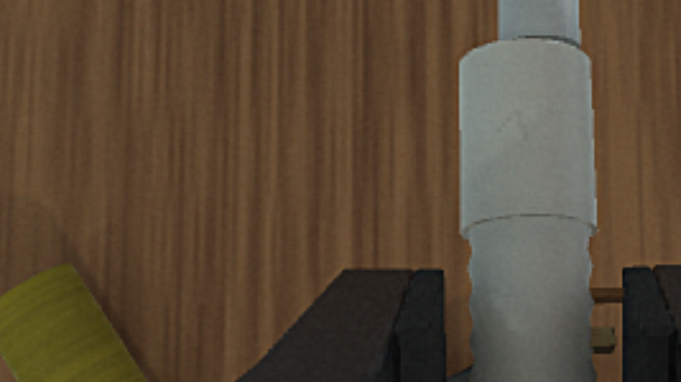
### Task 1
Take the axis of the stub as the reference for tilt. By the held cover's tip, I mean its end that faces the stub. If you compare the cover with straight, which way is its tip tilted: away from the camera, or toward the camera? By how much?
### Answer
Away from the camera, 5 degrees
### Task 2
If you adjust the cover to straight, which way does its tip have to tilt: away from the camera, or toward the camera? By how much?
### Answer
Toward the camera, 5 degrees
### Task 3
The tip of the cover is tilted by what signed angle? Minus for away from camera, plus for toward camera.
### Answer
-5°
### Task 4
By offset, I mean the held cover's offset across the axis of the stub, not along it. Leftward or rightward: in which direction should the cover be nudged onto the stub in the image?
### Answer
Rightward
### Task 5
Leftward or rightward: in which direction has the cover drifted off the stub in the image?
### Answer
Leftward
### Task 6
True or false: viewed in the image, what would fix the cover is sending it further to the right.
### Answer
True
